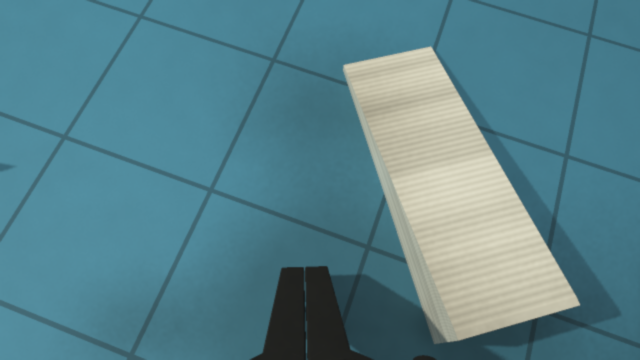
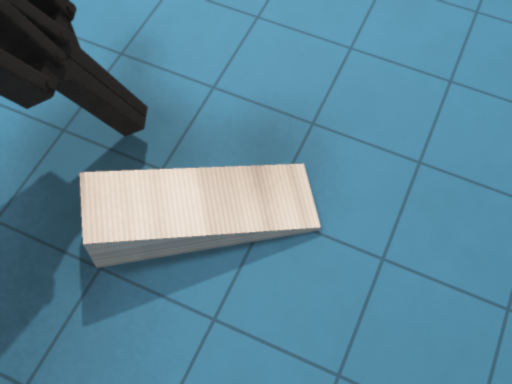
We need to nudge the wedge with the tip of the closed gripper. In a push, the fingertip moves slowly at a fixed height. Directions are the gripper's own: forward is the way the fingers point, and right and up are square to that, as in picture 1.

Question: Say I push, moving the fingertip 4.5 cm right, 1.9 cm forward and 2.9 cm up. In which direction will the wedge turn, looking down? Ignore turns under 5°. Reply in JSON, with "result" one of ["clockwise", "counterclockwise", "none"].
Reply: {"result": "clockwise"}
